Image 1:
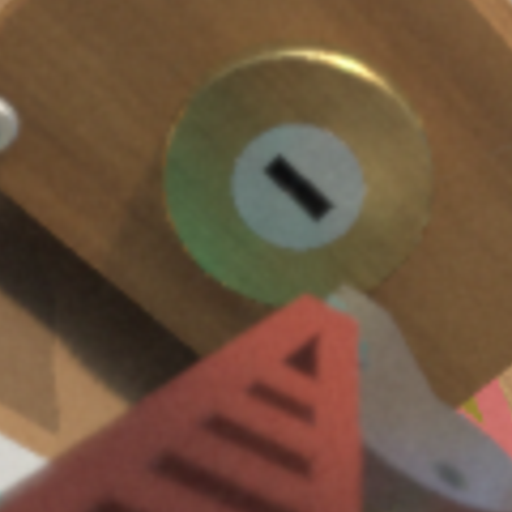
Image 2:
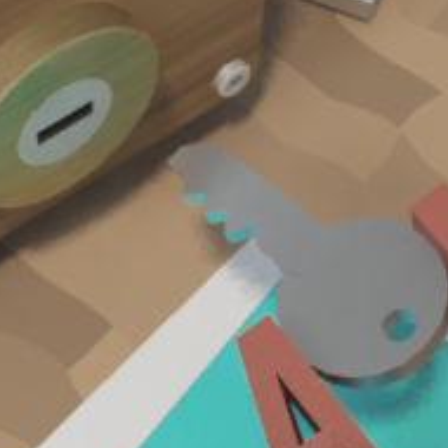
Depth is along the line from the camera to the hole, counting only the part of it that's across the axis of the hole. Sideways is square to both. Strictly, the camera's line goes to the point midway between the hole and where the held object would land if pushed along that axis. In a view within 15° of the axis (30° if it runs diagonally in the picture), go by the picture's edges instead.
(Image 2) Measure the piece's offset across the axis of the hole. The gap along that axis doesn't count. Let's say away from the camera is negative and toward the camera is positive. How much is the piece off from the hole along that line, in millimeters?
-5.0 mm
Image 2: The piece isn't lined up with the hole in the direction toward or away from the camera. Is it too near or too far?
Too far
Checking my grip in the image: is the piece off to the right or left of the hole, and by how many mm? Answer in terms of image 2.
Right, 7.5 mm
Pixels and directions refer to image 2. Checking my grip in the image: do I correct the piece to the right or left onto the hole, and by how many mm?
Left, 7.5 mm
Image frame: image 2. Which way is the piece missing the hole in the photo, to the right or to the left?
It's missing it to the right.
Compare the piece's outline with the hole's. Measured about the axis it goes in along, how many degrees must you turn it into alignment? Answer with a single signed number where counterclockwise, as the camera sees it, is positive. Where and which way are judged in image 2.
-16 degrees
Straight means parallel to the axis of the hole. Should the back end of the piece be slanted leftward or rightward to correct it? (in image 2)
It should be slanted leftward.
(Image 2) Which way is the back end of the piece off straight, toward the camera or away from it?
Toward the camera, by 6°.
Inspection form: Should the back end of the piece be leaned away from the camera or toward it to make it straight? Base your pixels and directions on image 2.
The back end should be leaned 6° away from the camera.
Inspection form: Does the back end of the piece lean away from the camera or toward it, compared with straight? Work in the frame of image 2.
The back end leans 6° toward the camera.
